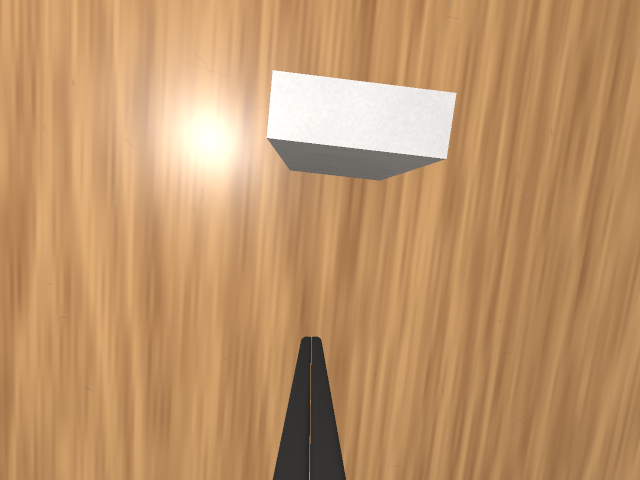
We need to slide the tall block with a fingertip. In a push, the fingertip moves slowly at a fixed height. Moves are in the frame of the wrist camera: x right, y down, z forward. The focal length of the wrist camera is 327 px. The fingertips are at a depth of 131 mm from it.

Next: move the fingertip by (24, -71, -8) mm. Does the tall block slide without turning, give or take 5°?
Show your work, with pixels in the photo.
The push goes from (311, 341) to (375, 160).
In the photo, it goes mostly up.
The center of mass is at (345, 144). Projected to the push's height, it's at (339, 155).
The push's line passes right of the center of mass.
Pushing up, right of the center of mass, turns it counterclockwise.
Answer: No.

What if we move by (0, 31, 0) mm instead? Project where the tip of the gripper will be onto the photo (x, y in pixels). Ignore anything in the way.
(311, 419)
